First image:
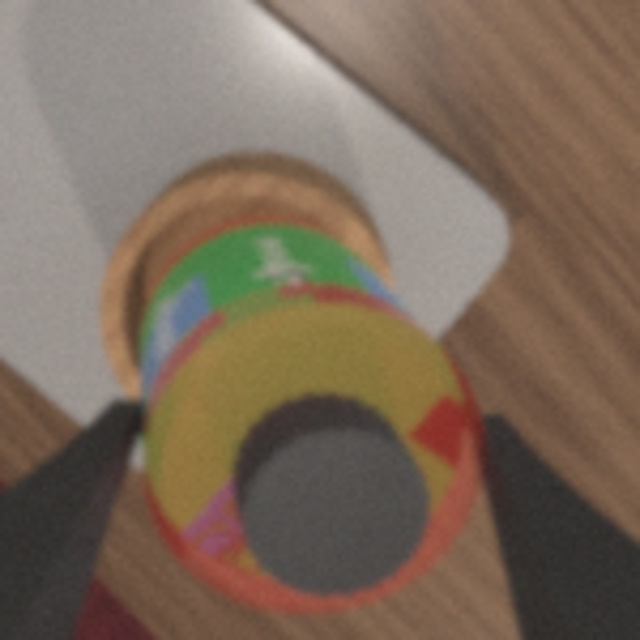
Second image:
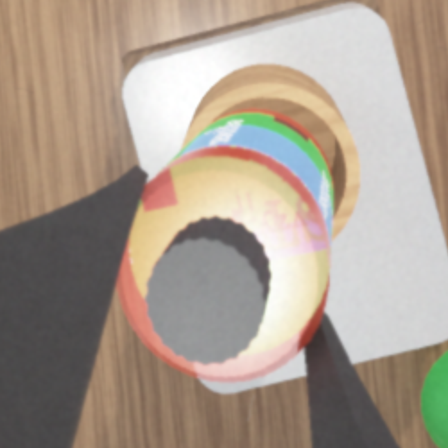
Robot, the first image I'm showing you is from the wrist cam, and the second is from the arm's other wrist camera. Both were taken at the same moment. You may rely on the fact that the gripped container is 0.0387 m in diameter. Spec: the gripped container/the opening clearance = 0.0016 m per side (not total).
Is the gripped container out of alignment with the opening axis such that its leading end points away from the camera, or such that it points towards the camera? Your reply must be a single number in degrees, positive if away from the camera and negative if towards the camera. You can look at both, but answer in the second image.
5
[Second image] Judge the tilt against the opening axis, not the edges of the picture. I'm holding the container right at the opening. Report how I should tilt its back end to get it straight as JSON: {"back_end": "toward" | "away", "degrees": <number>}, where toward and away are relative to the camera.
{"back_end": "away", "degrees": 5}
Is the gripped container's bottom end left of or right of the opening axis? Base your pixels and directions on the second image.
Left
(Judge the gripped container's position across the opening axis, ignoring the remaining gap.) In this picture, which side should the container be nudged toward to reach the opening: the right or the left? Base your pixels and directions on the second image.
It should be nudged toward the right.
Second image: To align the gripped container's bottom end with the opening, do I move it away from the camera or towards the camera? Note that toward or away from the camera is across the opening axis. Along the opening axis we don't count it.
Away
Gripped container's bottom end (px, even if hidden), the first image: (265, 334)
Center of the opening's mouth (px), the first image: (247, 319)
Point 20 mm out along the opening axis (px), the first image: (239, 353)
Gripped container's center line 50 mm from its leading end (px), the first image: (309, 447)
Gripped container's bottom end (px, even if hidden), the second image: (256, 184)
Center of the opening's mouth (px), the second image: (268, 174)
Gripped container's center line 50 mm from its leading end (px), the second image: (224, 255)
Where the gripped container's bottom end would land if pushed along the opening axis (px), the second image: (256, 169)
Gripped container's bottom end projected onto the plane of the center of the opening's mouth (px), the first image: (268, 315)
